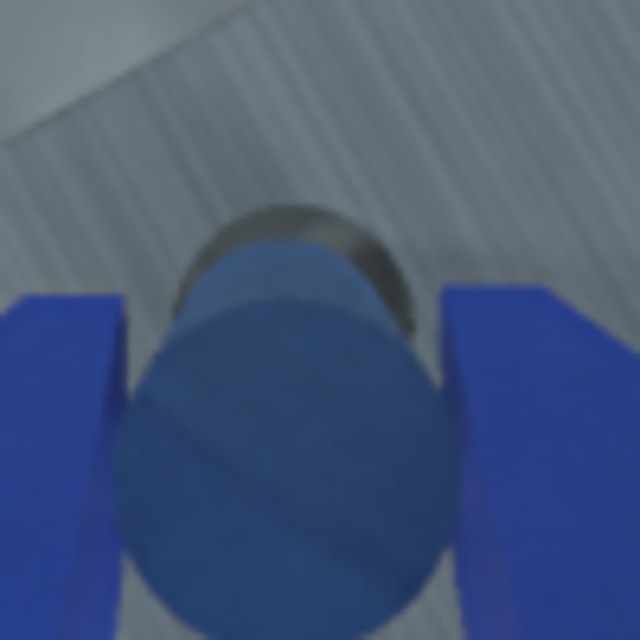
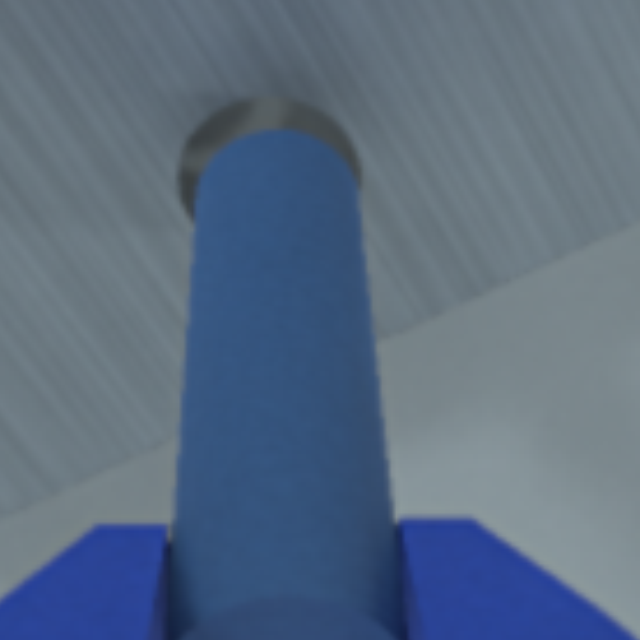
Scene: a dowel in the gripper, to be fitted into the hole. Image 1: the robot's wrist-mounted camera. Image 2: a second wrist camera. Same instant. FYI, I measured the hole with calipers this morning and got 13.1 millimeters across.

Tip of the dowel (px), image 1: (283, 347)
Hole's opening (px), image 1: (293, 326)
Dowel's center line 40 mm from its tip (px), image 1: (285, 455)
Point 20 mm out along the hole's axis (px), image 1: (296, 362)
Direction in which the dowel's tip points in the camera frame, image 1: [-0.02, 0.12, 0.99]
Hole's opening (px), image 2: (269, 180)
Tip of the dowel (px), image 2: (277, 202)
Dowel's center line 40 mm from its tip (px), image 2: (285, 615)
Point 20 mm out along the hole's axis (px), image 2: (271, 336)
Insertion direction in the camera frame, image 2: [-0.03, -0.49, 0.87]
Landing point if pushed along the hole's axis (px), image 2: (276, 171)
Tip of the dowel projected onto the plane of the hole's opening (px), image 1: (283, 339)

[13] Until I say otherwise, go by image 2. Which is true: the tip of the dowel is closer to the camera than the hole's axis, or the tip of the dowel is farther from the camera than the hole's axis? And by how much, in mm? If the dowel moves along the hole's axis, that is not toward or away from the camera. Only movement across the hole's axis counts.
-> Closer, 0.7 mm

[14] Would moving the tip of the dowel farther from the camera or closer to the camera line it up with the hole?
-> Farther
